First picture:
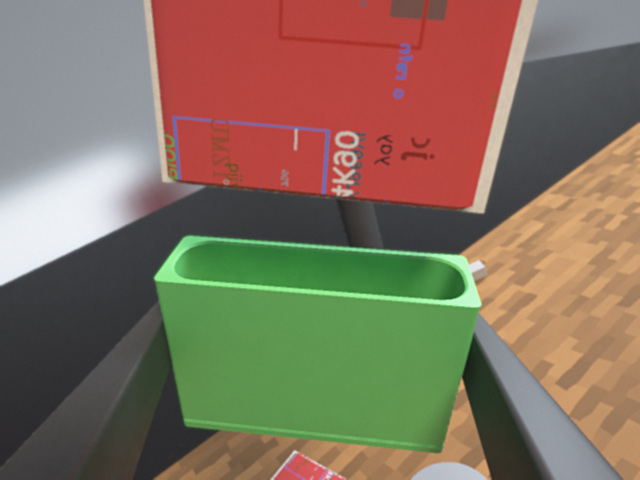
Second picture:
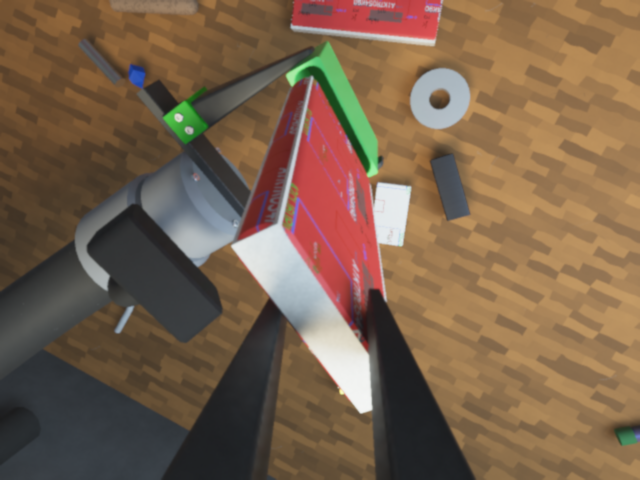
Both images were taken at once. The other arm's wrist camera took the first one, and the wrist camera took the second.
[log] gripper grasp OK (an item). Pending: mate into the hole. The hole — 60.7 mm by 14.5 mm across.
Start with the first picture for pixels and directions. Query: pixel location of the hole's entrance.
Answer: [317, 267]
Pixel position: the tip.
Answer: [319, 186]
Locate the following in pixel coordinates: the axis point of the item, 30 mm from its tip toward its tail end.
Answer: [331, 9]
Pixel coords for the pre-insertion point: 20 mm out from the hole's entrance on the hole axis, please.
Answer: [319, 179]
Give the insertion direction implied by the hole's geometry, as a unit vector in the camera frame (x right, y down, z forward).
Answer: [-0.02, 0.86, 0.51]
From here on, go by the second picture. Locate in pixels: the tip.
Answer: [332, 138]
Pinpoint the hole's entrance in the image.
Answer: [334, 126]
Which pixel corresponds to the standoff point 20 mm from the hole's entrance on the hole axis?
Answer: [330, 140]
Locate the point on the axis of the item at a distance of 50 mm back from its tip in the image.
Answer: [330, 186]
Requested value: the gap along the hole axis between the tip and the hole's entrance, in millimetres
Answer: 18.3 mm
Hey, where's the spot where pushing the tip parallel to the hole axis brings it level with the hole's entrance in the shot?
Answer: [335, 125]
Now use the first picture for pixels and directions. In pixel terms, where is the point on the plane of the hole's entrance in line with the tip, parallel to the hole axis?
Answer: [317, 266]
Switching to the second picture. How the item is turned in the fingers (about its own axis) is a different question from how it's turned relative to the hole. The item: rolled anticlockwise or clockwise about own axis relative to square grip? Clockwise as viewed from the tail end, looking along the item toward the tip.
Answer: anticlockwise
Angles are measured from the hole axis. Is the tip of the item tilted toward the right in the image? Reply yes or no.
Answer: no
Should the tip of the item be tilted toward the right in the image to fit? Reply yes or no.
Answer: yes
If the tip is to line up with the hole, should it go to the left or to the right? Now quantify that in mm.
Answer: left, 0.4 mm
